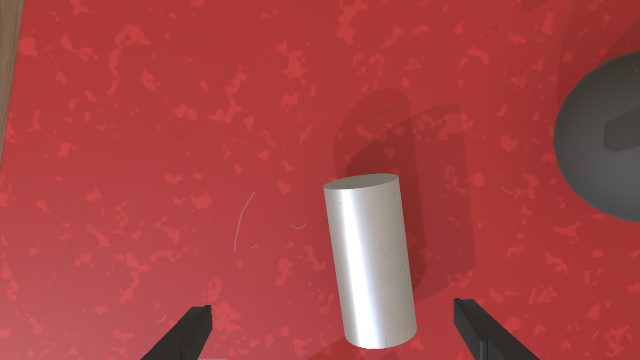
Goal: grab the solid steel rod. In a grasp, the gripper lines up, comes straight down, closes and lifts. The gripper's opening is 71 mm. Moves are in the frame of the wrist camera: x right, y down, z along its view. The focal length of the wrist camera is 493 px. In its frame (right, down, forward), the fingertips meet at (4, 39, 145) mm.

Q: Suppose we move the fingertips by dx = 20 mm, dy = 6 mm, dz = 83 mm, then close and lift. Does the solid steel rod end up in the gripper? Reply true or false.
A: true

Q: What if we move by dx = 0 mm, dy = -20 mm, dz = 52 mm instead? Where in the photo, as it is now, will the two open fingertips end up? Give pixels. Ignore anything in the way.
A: (240, 229) and (417, 224)

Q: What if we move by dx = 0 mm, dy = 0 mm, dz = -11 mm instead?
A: (203, 327) and (463, 320)

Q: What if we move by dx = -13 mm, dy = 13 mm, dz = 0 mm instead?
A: (167, 358) and (407, 352)

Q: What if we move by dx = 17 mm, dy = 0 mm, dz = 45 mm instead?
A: (282, 284) and (466, 279)
